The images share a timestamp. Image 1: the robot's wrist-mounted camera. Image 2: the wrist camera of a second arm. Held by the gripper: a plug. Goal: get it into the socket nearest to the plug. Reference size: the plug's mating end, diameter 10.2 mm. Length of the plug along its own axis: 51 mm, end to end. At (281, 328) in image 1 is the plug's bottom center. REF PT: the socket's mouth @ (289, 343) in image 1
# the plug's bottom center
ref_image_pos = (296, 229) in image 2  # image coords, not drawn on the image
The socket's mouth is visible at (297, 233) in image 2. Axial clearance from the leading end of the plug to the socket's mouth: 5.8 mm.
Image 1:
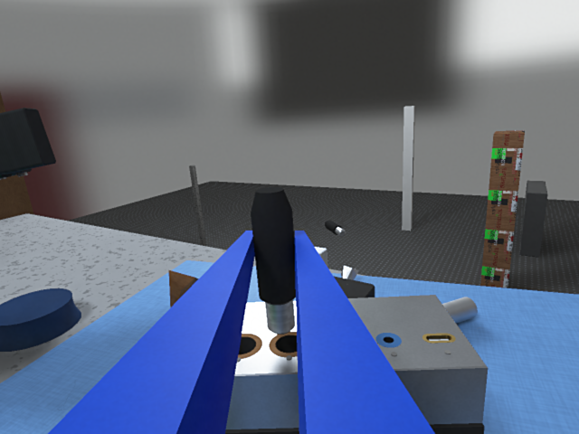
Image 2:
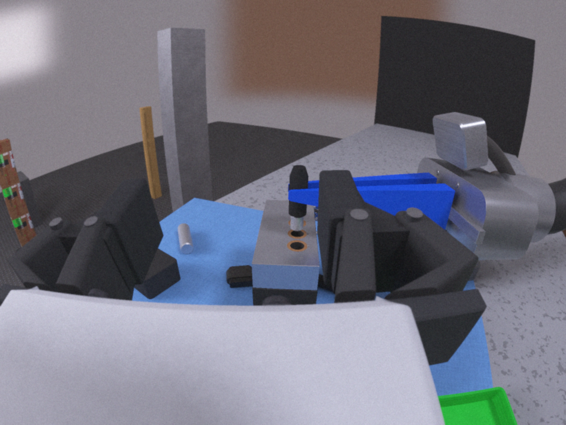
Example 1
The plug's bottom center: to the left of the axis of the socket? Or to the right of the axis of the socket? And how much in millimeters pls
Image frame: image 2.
left, 0.7 mm

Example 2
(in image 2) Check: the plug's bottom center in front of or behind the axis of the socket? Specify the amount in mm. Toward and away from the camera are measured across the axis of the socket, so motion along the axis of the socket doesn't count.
in front, 2.7 mm

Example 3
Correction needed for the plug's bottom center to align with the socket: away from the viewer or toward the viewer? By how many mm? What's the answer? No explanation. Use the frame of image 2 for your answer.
away, 2.7 mm

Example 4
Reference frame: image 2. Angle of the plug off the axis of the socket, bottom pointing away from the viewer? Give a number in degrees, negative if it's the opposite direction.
0
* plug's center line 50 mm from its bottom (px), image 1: (269, 193)
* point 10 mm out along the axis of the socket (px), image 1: (288, 319)
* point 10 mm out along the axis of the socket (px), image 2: (297, 222)
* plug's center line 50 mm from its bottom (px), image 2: (299, 168)
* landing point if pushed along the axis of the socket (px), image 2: (296, 235)
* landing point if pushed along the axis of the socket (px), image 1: (282, 342)

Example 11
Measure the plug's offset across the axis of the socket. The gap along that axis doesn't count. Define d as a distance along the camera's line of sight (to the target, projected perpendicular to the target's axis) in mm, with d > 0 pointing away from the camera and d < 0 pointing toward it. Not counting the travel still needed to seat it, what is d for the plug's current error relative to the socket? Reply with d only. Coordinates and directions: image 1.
1.0

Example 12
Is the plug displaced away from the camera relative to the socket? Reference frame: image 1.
Yes
